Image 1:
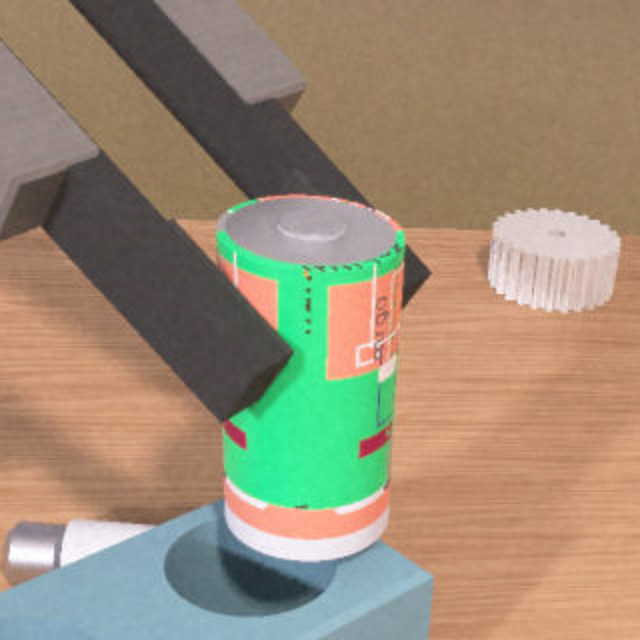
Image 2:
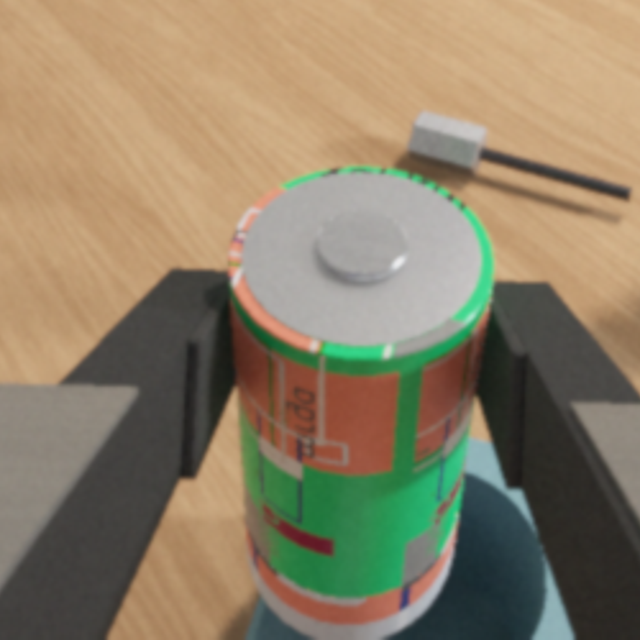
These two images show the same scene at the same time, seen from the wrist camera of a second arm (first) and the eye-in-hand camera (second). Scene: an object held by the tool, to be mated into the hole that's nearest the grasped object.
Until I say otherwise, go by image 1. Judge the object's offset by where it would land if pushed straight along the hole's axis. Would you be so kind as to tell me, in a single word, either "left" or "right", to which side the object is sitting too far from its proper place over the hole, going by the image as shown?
right
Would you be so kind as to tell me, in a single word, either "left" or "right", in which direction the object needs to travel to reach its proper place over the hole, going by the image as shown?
left
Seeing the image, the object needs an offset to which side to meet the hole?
The left
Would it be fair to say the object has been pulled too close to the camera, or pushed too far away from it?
pushed
